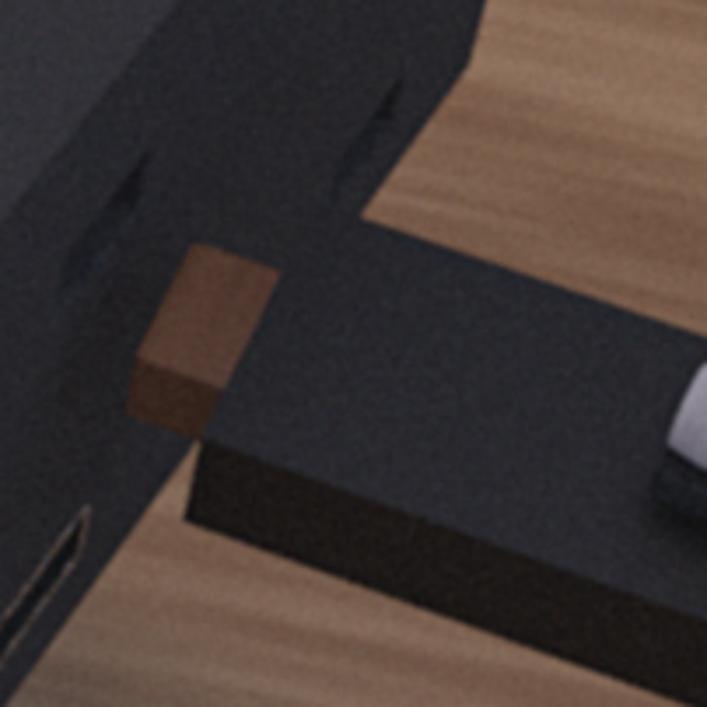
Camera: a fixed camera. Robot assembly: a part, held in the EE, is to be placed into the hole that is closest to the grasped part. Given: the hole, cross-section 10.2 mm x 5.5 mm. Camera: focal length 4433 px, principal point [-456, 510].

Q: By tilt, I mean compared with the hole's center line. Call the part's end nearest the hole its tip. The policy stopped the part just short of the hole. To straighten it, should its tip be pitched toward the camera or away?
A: Its tip should be pitched away from the camera.

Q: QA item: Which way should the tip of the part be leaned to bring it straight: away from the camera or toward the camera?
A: The tip should be leaned 5° away from the camera.

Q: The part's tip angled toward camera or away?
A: toward

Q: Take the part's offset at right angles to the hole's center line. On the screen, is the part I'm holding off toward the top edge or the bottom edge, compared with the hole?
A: bottom

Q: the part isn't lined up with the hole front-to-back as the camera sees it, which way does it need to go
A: forward, toward the camera

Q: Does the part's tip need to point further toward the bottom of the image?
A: No
